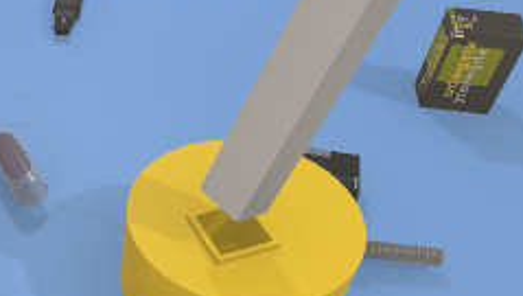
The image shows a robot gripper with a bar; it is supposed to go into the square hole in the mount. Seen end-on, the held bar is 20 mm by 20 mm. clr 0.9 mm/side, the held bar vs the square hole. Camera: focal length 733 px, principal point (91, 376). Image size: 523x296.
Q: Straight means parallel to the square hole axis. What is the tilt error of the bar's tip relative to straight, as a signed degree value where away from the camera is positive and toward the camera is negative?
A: -11°
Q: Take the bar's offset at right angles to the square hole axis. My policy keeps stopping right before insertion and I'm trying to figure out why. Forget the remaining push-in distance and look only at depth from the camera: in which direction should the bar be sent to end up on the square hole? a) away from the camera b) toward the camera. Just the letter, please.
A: b
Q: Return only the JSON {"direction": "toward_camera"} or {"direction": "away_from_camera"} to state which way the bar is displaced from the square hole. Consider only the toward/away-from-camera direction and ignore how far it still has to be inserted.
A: {"direction": "away_from_camera"}
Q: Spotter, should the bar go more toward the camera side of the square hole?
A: Yes
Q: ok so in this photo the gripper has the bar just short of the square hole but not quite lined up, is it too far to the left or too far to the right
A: too far to the left
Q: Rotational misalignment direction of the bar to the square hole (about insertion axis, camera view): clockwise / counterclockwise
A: counterclockwise
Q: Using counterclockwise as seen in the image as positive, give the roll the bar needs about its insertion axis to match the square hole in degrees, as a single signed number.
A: -18
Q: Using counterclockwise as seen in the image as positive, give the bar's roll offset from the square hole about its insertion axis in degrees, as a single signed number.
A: 18
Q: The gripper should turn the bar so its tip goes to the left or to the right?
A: So the tip goes to the right.
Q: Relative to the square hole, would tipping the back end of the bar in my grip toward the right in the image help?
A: No
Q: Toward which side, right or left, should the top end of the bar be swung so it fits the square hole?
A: left
